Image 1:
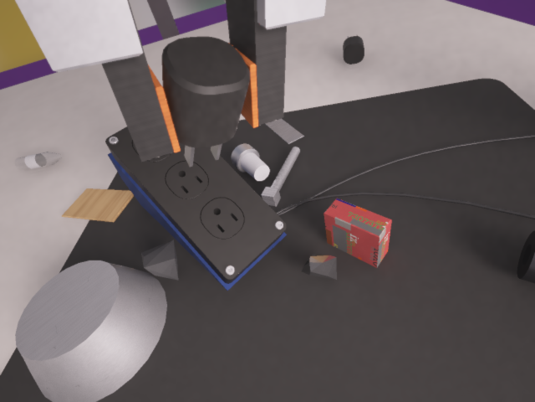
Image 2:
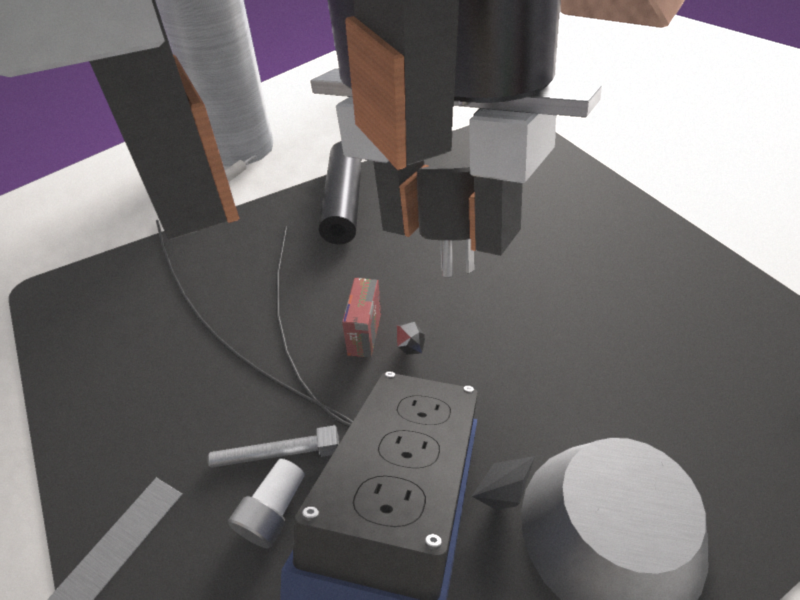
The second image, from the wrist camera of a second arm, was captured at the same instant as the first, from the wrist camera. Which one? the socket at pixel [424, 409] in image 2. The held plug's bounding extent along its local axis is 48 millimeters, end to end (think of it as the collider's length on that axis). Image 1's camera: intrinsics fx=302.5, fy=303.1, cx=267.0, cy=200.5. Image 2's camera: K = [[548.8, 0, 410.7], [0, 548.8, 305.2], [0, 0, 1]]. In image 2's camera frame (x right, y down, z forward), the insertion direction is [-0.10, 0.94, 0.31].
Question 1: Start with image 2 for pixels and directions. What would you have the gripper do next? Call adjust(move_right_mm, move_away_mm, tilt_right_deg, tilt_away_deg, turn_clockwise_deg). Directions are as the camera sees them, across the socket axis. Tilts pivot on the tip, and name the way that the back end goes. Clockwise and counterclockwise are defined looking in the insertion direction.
adjust(-5.8, 14.3, 9, 0, -18)
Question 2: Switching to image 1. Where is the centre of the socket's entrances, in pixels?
(222, 217)
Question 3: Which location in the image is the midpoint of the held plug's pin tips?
(197, 149)
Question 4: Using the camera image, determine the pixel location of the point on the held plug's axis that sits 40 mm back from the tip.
(205, 80)
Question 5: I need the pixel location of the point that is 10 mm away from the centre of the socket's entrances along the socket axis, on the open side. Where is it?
(223, 212)
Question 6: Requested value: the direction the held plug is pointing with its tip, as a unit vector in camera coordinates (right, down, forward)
[-0.27, 0.48, 0.84]
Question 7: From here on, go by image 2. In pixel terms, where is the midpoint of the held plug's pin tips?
(453, 273)
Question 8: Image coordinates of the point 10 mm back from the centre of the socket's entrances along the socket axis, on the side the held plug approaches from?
(426, 392)
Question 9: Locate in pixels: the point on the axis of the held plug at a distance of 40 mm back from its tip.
(450, 186)
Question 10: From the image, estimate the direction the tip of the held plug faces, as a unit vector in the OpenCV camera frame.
[0.05, 0.95, 0.30]
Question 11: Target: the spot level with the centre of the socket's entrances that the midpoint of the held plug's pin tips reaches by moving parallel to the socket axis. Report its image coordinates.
(433, 424)
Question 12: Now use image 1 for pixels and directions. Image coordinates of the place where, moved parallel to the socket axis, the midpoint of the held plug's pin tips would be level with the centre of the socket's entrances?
(202, 210)
